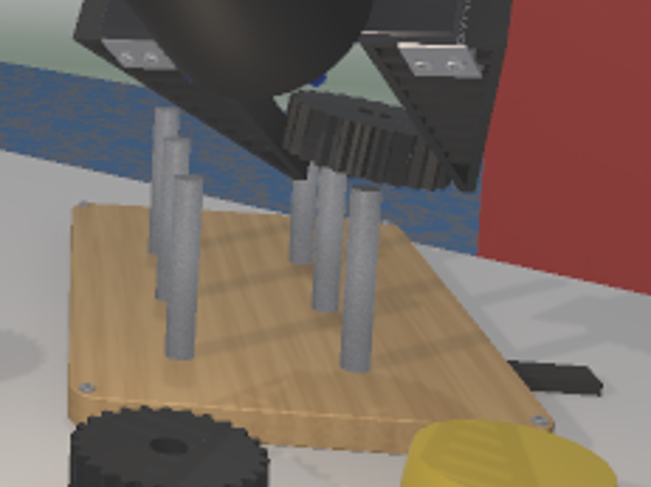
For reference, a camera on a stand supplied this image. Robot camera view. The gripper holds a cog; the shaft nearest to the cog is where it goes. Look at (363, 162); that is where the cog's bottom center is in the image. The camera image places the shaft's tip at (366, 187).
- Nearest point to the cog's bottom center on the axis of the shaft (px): (367, 160)
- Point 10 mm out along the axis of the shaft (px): (368, 157)
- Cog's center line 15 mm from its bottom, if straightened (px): (366, 116)
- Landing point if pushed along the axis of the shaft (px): (361, 190)
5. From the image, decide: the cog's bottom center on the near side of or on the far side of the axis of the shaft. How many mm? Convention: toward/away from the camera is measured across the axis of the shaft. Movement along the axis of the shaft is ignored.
Hard to tell from this view: somewhere between 9.0 mm to the near side and 7.0 mm to the far side. I'd look again from closer, or from another side.
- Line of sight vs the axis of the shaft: 77°
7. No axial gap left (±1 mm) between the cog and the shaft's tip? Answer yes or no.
No
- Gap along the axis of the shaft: 9.0 mm
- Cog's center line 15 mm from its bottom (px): (373, 117)
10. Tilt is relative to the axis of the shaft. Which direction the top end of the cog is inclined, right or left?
It is inclined to the right.
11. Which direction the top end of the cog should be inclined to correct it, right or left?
It should be inclined to the left.
